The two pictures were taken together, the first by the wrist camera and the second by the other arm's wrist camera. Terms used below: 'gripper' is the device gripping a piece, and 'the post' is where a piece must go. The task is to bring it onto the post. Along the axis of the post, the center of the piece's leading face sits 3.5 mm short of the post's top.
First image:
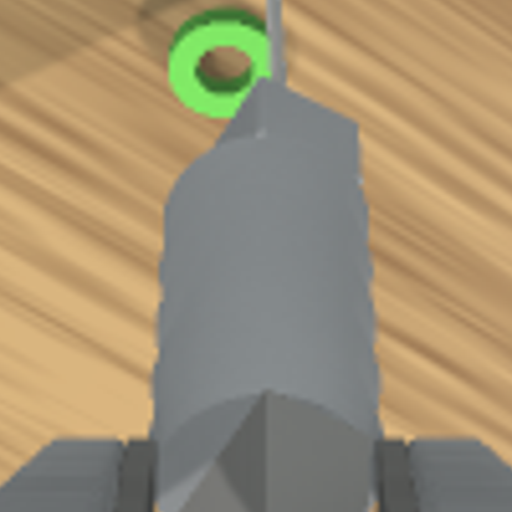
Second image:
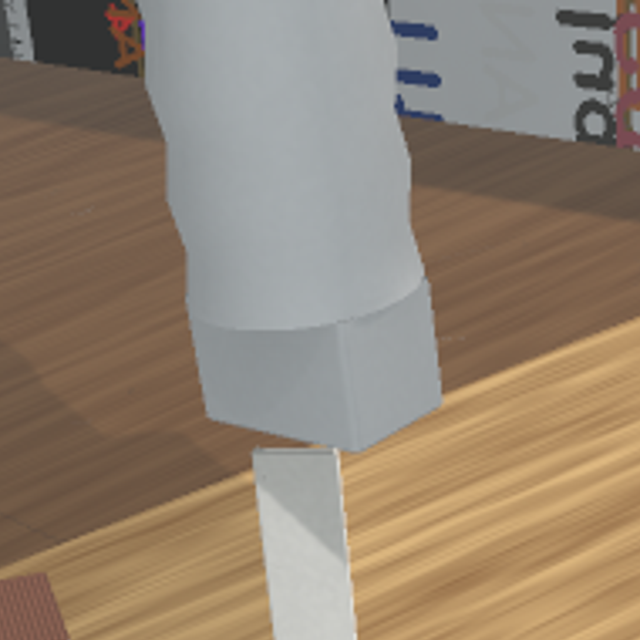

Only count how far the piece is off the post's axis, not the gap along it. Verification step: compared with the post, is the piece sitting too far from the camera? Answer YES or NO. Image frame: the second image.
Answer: NO

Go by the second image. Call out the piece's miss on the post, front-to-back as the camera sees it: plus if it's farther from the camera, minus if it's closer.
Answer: -2.2 mm

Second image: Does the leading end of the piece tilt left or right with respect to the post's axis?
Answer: Right

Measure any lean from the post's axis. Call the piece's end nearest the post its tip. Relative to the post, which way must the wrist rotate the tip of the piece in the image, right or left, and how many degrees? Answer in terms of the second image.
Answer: Left, 3 degrees

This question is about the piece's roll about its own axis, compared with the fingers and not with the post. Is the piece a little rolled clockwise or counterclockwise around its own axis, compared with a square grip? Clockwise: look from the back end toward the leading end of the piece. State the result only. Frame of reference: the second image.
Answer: Clockwise

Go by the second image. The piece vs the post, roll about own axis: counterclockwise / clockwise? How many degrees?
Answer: Clockwise, 30°

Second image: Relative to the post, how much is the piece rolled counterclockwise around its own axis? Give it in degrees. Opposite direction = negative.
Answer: -30
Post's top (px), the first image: [281, 116]
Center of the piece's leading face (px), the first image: [266, 166]
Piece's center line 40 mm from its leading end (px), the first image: [265, 442]
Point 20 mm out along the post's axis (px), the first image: [290, 244]
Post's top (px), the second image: [294, 448]
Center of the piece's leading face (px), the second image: [324, 412]
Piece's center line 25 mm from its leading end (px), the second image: [272, 71]
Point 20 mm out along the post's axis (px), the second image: [265, 186]
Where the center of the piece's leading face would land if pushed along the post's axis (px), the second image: [328, 456]
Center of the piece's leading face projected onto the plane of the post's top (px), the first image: [264, 145]

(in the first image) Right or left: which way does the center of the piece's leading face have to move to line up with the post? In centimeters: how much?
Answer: Right, 0.16 cm

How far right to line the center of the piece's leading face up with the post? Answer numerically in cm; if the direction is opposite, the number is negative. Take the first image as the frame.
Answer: 0.16
